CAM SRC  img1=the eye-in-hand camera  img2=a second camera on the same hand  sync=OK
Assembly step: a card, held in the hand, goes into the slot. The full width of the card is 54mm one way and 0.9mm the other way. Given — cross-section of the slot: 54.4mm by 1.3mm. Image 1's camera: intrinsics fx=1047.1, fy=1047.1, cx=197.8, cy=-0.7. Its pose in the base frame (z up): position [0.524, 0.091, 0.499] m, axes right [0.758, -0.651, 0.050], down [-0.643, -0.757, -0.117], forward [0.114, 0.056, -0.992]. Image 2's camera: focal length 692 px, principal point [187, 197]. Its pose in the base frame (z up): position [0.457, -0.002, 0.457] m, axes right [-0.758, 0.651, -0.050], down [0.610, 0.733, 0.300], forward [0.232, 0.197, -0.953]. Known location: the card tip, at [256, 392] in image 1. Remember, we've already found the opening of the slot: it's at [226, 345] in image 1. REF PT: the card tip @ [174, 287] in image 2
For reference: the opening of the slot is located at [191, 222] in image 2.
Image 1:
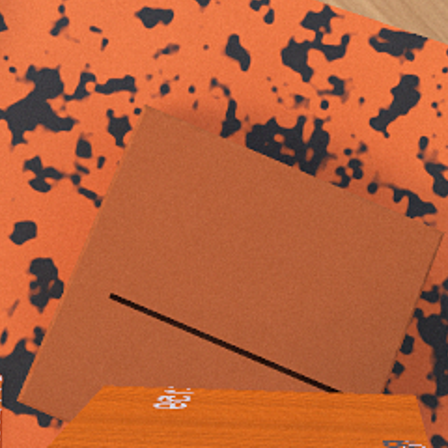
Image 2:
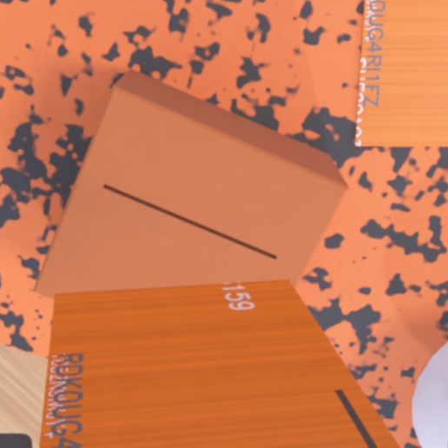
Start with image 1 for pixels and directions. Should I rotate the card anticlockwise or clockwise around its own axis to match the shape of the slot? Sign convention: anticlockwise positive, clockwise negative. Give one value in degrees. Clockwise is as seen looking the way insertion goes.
-23

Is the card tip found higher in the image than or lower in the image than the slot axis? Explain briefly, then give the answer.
Tip at [256, 392], slot at [226, 345]
Gap along the axis ≈ 42.9 mm
Pushed straight in, it lands at [235, 341]
Its miss has a component of 4.0 px toward the top of the picture
Scale that way ≈ 4.82 px/mm
Offset = 4.0 / 4.82 = 0.8 mm
So: higher

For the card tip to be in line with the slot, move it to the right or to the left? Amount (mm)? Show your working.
Tip at [256, 392], slot at [226, 345]
Gap along the axis ≈ 42.9 mm
Pushed straight in, it lands at [235, 341]
Its miss has a component of 9.0 px to the right
Scale that way ≈ 4.66 px/mm
Offset = 9.0 / 4.66 = 1.9 mm
So: left, 1.9 mm

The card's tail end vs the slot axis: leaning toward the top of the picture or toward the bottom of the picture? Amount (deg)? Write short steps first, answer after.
Tip at [256, 392]
20 mm back along its center line: [246, 424]
If it were straight, that would be at [270, 425]
The difference has a component of 0.6 px toward the top of the picture
At about 6.74 px/mm, that's 0.6 / 6.74 = 0.1 mm
Its tail end leans asin(0.1 / 20) = 0° that way
So: 0°

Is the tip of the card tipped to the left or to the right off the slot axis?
right

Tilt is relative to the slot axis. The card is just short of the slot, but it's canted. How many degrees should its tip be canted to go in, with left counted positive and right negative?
+11°

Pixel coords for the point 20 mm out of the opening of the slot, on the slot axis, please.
[234, 367]

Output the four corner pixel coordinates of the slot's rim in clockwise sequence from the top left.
[115, 294], [340, 391], [337, 396], [113, 300]

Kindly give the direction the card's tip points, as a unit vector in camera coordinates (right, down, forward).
[0.14, 0.12, 0.98]

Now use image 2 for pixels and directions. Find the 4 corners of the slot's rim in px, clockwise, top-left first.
[107, 185], [274, 254], [272, 258], [106, 189]

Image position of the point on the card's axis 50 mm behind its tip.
[210, 419]

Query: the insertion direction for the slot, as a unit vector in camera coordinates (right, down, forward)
[0.05, -0.30, 0.95]

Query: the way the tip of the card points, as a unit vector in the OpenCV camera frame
[-0.14, -0.30, 0.94]

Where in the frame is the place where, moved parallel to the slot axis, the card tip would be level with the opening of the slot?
[184, 224]

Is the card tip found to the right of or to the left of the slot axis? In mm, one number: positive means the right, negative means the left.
-1.8

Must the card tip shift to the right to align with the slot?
yes
